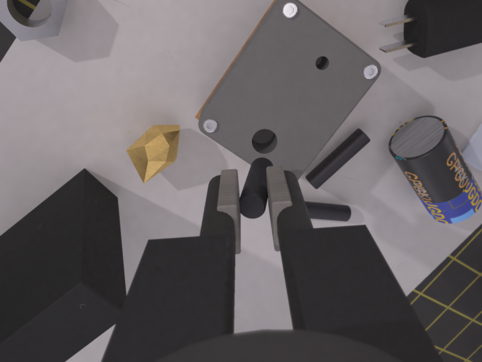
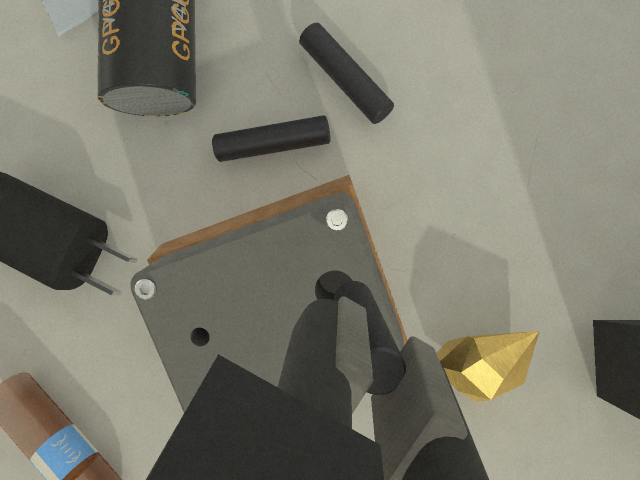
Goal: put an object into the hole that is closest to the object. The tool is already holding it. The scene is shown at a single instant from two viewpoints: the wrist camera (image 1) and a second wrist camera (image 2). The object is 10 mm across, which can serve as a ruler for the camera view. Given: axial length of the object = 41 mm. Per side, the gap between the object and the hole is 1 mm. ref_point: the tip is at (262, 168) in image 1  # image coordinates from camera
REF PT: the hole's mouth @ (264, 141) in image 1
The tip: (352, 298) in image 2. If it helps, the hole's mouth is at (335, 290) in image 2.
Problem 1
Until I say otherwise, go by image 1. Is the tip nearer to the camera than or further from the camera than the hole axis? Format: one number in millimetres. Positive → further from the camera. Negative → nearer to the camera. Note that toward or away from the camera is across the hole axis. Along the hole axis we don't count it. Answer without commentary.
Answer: 5.3
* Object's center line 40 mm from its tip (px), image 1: (252, 205)
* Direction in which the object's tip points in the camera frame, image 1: [0.13, -0.36, 0.92]
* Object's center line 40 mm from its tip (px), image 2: (379, 370)
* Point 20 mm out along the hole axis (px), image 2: (332, 310)
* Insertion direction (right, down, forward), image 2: [0.06, -0.18, 0.98]
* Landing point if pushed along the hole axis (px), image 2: (353, 278)
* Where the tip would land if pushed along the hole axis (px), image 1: (259, 153)
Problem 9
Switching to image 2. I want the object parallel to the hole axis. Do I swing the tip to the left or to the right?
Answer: Right
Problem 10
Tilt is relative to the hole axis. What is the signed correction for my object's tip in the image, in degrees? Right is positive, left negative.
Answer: 8°
